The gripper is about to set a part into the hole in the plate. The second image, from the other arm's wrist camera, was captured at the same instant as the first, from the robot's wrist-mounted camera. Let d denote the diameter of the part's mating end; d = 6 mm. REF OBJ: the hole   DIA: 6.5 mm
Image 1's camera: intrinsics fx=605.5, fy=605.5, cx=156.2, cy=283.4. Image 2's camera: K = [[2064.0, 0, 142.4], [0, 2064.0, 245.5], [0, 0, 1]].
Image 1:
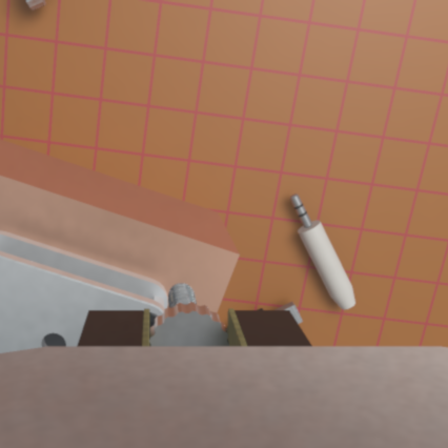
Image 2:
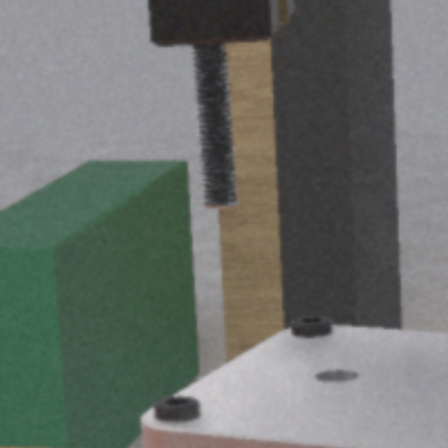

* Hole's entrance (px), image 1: (53, 344)
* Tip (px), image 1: (181, 295)
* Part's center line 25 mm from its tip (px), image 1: (187, 335)
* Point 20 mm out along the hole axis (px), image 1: (39, 378)
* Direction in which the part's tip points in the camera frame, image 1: [-0.01, -0.28, 0.96]
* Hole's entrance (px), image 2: (336, 376)
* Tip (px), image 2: (220, 205)
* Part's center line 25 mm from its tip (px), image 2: (209, 50)
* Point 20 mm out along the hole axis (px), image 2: (331, 242)
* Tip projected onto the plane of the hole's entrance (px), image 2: (226, 322)
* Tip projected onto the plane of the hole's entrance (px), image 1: (178, 270)
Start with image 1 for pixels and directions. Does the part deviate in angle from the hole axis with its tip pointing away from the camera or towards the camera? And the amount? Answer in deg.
Away, 1.0 degrees
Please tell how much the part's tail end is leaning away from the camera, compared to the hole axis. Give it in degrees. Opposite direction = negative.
-1.0
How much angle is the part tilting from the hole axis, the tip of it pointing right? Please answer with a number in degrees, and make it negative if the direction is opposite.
-0.2
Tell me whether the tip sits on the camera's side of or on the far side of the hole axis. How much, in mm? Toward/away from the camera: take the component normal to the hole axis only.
Camera's side, 26.5 mm
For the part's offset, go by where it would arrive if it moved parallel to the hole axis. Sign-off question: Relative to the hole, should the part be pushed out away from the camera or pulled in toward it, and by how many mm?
Out away from the camera, 26.5 mm
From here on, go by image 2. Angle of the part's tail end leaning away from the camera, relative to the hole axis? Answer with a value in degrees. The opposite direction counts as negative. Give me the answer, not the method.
0.5
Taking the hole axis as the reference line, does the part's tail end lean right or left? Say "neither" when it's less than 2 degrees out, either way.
neither
